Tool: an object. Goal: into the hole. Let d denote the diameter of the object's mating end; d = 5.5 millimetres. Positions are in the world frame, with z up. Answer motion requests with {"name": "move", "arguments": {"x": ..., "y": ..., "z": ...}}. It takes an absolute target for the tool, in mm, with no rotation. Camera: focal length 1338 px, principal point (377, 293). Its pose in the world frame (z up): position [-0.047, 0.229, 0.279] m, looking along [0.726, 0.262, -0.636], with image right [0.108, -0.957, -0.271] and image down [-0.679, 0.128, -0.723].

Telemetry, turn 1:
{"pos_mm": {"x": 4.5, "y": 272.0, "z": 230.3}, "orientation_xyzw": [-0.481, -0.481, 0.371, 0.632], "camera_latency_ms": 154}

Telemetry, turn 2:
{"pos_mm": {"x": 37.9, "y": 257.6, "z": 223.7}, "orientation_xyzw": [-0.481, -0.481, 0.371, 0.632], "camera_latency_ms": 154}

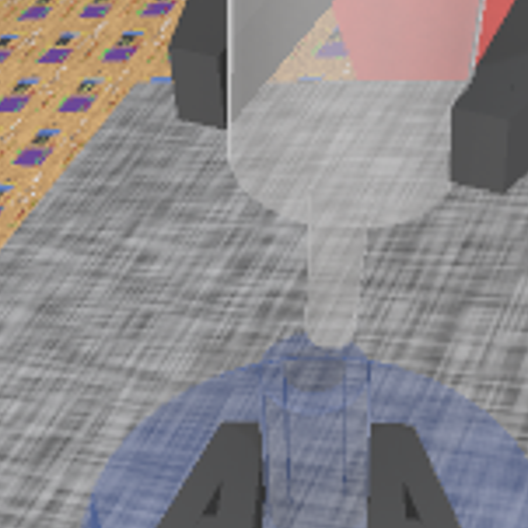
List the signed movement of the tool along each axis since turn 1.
{"x": 33.4, "y": -14.4, "z": -6.6}

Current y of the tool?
257.6 mm

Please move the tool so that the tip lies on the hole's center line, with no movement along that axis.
{"name": "move", "arguments": {"x": 34.6, "y": 258.6, "z": 224.0}}

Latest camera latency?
154 ms
